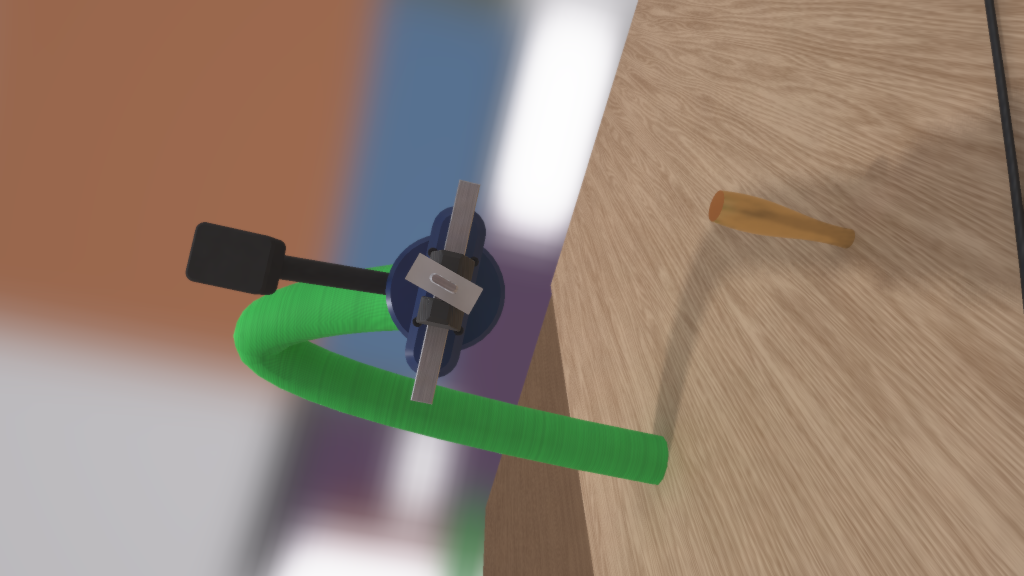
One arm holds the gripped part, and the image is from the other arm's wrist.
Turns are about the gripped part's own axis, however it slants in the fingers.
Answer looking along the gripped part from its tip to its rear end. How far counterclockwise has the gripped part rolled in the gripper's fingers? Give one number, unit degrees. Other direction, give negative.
-17
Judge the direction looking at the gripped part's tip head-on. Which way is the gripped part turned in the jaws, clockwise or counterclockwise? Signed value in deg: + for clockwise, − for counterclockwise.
17
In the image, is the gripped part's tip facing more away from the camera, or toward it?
Toward
